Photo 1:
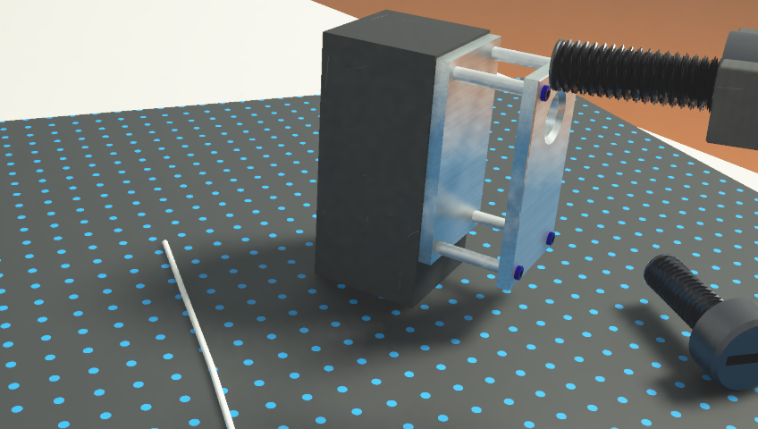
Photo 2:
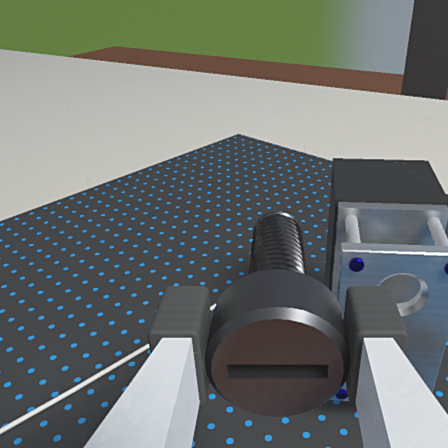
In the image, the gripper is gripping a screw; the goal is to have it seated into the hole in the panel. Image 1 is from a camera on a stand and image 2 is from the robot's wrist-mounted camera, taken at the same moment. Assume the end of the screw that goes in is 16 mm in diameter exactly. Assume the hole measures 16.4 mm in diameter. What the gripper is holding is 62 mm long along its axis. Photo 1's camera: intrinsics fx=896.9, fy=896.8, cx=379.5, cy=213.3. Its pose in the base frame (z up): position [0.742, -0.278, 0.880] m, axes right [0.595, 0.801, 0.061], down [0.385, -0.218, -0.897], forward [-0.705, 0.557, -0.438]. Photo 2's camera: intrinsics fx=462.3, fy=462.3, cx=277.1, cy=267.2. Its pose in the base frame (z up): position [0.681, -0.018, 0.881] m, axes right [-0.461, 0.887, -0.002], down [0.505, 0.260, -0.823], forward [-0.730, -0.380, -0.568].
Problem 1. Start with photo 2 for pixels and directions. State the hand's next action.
Tilt the screw's rear end 4.5° left and 2.5° farther from the camera, pivoting on its tip. Move the screw 40 mm right and 38 mm farther from the camera. Then slide it straight in.
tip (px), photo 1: [555, 64]
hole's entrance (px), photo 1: [555, 116]
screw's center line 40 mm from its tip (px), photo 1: [695, 82]
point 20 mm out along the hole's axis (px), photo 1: [609, 129]
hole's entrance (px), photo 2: [400, 295]
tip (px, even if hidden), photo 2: [277, 233]
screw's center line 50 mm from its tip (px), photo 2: [277, 333]
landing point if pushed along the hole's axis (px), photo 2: [280, 215]
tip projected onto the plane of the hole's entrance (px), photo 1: [519, 57]
